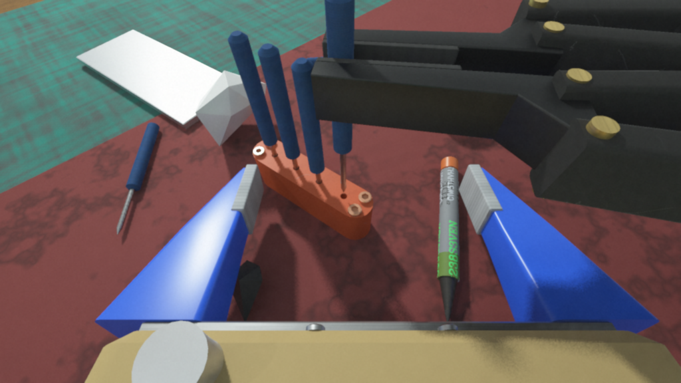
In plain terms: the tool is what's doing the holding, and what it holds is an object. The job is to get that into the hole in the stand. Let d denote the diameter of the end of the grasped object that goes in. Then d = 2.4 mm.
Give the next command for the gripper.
It's lined up and straight, so push it straight in.
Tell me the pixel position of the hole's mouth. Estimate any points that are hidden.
(343, 196)
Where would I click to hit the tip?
(343, 192)
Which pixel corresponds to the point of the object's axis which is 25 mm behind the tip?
(342, 154)
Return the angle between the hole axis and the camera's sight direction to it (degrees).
34
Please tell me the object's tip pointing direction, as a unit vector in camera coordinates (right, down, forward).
[0.02, 0.56, 0.83]
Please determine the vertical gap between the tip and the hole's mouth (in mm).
3.2
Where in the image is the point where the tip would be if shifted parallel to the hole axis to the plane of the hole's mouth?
(343, 196)
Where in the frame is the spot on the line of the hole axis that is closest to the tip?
(343, 192)
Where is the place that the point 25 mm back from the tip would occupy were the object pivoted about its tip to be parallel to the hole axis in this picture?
(342, 153)
